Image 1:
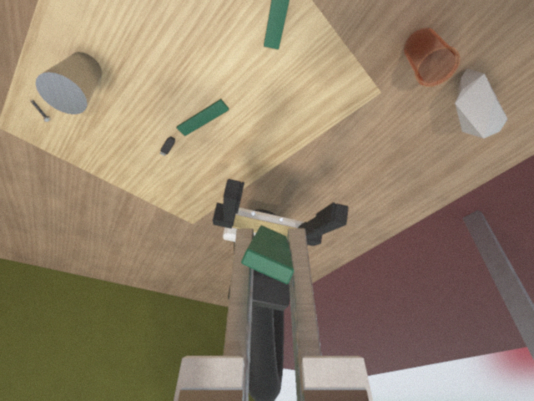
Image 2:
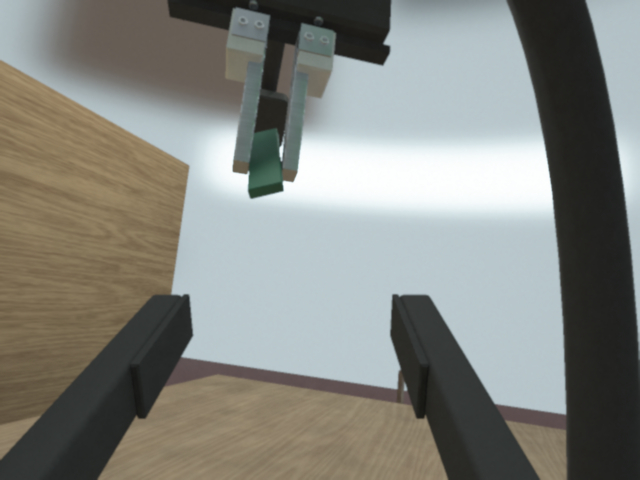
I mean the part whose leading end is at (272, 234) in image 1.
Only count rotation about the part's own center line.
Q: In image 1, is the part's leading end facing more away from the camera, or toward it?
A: away

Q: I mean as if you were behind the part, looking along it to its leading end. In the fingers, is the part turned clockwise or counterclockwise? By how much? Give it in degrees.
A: 23.9° clockwise
